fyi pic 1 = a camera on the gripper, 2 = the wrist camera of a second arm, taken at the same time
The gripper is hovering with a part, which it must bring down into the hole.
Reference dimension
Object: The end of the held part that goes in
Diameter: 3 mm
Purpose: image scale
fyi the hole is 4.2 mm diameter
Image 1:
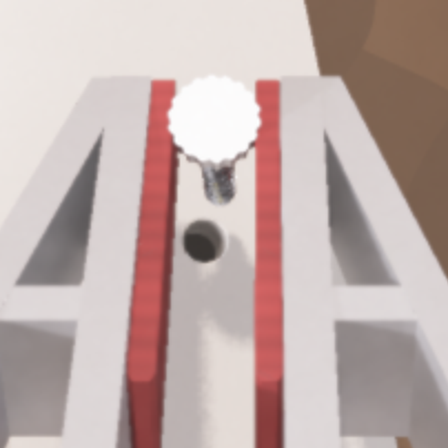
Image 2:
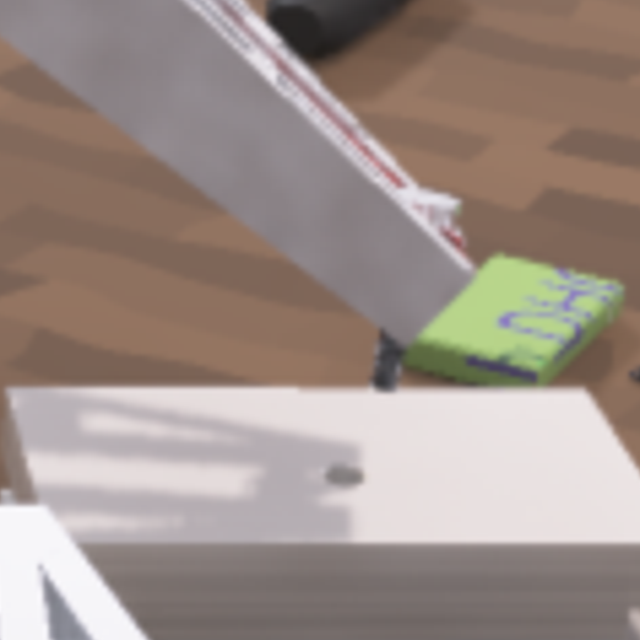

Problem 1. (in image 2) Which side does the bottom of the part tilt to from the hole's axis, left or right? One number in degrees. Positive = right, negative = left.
-4
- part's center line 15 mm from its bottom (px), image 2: (413, 241)
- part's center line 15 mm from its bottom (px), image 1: (215, 136)

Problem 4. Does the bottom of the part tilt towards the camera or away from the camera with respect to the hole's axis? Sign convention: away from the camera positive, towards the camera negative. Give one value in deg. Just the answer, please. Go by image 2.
-10
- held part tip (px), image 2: (382, 390)
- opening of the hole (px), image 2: (344, 476)

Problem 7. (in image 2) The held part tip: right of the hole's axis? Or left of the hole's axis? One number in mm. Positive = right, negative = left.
3

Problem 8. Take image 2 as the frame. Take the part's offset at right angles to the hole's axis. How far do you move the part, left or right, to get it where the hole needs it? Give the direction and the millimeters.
3 mm left
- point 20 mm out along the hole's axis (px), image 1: (237, 196)
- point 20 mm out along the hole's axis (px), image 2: (367, 290)
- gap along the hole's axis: 10 mm
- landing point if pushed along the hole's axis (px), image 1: (205, 212)
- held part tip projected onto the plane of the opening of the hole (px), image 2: (371, 478)
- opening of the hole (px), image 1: (205, 240)
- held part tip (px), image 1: (219, 191)
